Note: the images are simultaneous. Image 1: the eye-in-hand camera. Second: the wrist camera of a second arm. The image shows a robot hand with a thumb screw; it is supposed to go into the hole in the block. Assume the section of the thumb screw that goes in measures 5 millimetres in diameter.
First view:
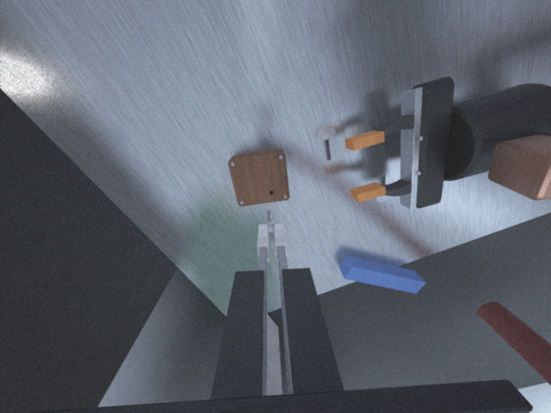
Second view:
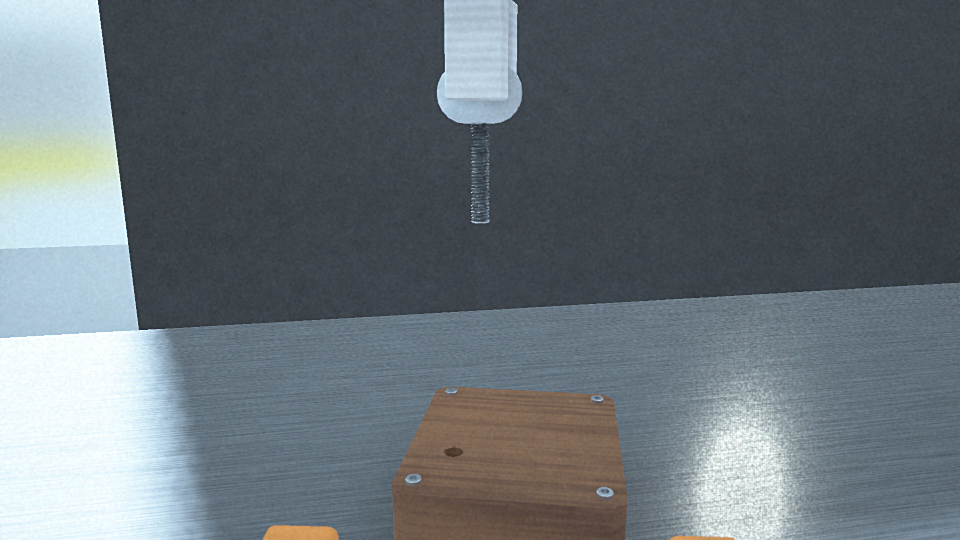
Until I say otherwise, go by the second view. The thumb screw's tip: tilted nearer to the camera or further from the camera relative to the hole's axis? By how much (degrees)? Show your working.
If it were straight, the thumb screw would be seen about 80° from end-on
It's seen about 80° from end-on
Its rear end leans 80 - 80 = 0°
=> 0°

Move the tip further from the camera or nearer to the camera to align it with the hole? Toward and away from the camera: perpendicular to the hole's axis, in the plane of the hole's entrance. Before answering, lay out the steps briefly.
The second view: tip at [480, 222], hole at [453, 451]
The first view: tip at [269, 212], hole at [271, 192]
Let g be the gap along the axis, d the offset away from the second view's camera, and s the offset to the right in the second view
s ≈ 7.8 mm
In the second view it looks 57.4 mm out along the axis: 0.87 g + 0.49 d - 0.01 s = 57.4
In the first view it looks -2.8 mm across the axis (right is positive): -0.98 d - 0.22 s = -2.8
Solving: g = 65.4 mm, d = 1.1 mm
=> nearer

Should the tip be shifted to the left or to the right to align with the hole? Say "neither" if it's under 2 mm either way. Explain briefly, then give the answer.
Tip at [480, 222], hole at [453, 451]
Gap along the axis ≈ 65.3 mm
Pushed straight in, it lands at [481, 449]
Its miss has a component of 27.6 px to the right
Scale that way ≈ 3.54 px/mm
Offset = 27.6 / 3.54 = 7.8 mm
=> left
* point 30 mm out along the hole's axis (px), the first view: [272, 203]
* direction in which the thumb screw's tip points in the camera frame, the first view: [-0.06, -0.45, 0.89]
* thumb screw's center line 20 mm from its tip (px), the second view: [480, 144]
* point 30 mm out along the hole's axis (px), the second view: [452, 351]
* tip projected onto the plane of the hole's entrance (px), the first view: [268, 187]
